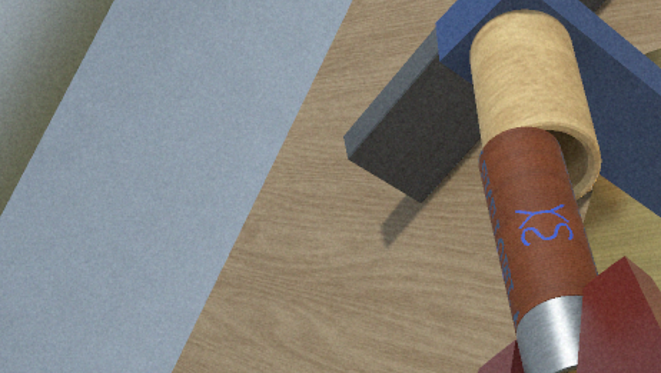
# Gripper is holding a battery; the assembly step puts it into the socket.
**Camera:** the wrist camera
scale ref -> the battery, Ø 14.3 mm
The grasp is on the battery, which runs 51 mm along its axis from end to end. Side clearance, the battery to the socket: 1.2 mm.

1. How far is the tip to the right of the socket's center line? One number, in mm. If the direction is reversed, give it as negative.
-4

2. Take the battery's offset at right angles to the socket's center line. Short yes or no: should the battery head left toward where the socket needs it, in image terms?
No
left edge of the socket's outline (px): (499, 178)
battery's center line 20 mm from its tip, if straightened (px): (534, 238)
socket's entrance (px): (544, 169)
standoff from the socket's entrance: 10 mm
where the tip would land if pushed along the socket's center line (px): (513, 122)

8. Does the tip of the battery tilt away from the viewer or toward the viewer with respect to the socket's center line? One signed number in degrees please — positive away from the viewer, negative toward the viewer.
-3

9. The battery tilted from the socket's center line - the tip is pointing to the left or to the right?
left
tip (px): (519, 157)

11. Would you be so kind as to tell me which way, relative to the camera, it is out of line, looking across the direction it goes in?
Toward the camera
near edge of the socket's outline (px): (538, 134)
